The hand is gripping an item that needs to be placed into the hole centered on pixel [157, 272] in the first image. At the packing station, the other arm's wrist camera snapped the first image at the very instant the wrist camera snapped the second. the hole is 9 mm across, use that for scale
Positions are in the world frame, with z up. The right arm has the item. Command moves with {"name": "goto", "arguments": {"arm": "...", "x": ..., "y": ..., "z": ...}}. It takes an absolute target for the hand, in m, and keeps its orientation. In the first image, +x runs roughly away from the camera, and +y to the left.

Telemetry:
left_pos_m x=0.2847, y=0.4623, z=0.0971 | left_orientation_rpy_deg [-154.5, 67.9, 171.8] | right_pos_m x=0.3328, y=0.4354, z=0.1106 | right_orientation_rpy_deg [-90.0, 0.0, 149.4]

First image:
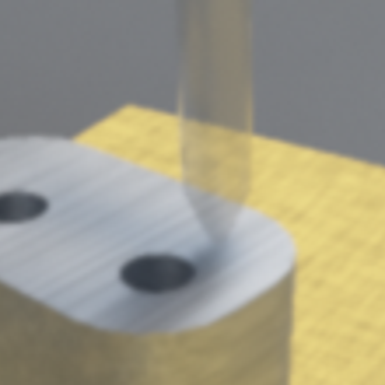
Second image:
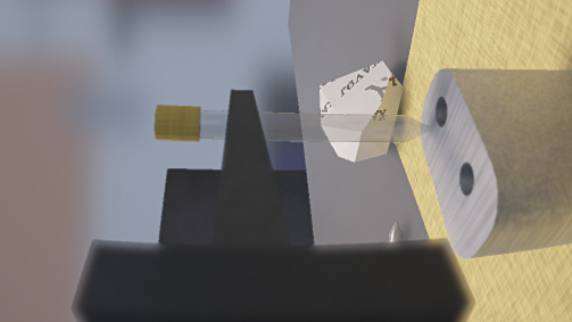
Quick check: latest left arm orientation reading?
[-154.5, 67.9, 171.8]

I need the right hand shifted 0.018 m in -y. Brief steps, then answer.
Now at x=0.3328, y=0.4354, z=0.1106
Move by x=0.0000, y=-0.0180, z=0.0000
x: 0.3328 + 0.0000 = 0.3328
y: 0.4354 - 0.0180 = 0.4174
z: 0.1106 + 0.0000 = 0.1106
=> {"name": "goto", "arguments": {"arm": "right", "x": 0.3328, "y": 0.4174, "z": 0.1106}}

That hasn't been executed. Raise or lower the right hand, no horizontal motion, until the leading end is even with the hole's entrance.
{"name": "goto", "arguments": {"arm": "right", "x": 0.3328, "y": 0.4354, "z": 0.1095}}
